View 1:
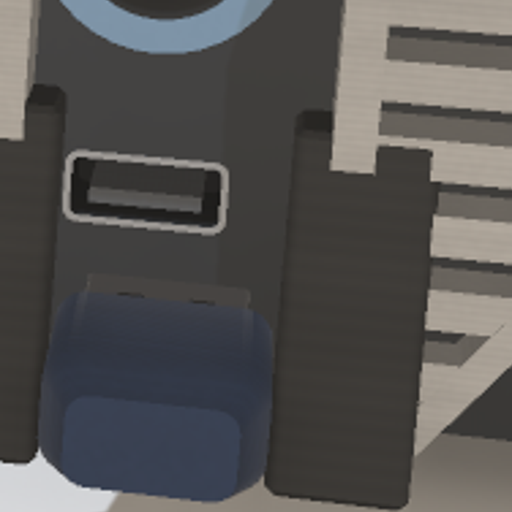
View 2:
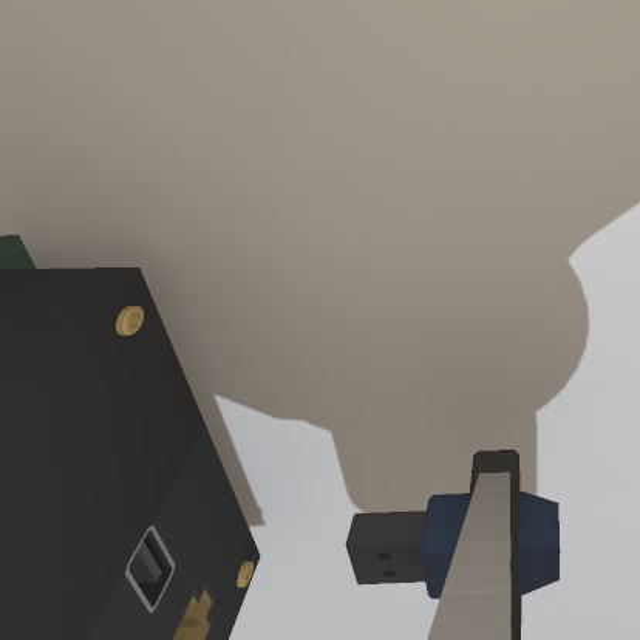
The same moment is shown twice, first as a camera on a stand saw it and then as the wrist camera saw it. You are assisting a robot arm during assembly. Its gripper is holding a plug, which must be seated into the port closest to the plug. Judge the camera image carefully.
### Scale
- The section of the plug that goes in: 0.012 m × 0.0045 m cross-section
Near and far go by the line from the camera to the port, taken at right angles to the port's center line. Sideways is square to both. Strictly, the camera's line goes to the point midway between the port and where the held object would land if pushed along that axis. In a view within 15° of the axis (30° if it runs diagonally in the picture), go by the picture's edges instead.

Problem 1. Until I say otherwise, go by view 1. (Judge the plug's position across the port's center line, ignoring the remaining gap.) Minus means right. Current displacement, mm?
-3 mm
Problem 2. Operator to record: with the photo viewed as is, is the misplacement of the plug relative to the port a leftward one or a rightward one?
Rightward
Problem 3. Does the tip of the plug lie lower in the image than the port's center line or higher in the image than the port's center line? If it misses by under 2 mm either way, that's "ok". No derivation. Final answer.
ok
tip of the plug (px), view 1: (166, 307)
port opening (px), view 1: (145, 192)
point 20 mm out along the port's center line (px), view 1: (132, 254)
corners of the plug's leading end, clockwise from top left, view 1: (89, 271), (249, 288), (244, 344), (85, 326)
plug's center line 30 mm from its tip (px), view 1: (152, 433)
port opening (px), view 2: (151, 569)
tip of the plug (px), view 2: (355, 549)
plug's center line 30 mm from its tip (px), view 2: (538, 541)
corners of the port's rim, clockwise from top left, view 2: (150, 528), (173, 569), (152, 609), (127, 568)
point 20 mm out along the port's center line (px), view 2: (276, 564)
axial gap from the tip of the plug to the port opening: 33 mm
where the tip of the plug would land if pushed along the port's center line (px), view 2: (146, 556)
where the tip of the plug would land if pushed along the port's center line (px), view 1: (183, 198)
